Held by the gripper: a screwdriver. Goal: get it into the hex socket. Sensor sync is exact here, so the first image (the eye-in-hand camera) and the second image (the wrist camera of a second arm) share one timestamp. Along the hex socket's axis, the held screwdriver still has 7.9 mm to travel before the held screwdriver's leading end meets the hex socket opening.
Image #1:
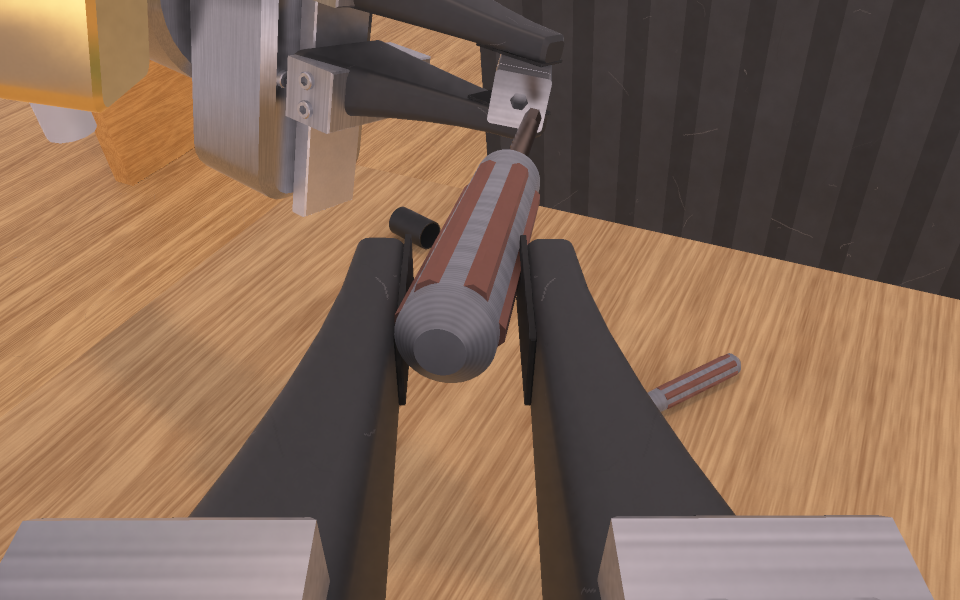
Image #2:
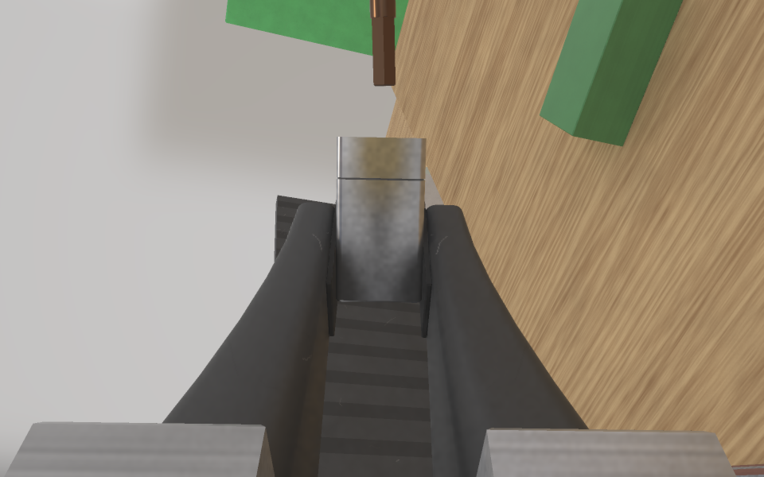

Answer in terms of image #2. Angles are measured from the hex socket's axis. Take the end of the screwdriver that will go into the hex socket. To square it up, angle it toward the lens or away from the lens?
Toward the lens
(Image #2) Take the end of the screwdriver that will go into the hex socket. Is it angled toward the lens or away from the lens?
Away from the lens
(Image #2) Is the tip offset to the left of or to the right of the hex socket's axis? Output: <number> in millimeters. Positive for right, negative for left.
0.3
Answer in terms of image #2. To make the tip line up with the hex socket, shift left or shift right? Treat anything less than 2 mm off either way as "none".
none
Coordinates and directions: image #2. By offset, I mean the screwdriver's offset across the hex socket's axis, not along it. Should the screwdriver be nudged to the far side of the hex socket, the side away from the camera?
No
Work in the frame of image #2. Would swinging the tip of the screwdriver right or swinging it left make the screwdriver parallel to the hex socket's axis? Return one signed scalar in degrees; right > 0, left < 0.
-2
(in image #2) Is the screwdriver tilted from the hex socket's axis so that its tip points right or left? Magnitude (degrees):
2 degrees right
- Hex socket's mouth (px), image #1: (519, 101)
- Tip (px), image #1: (533, 115)
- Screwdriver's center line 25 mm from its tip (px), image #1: (521, 145)
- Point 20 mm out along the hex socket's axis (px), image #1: (515, 127)
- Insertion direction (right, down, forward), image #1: [0.08, -0.50, 0.86]
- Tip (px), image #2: (384, 86)
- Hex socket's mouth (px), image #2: (381, 137)
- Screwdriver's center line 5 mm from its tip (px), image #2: (383, 52)
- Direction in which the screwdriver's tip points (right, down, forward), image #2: [0.02, 0.97, 0.25]
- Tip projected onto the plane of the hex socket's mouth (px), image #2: (383, 137)
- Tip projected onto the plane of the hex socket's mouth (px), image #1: (534, 106)
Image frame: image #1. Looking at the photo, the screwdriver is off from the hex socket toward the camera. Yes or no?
No
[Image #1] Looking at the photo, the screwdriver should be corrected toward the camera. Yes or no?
Yes
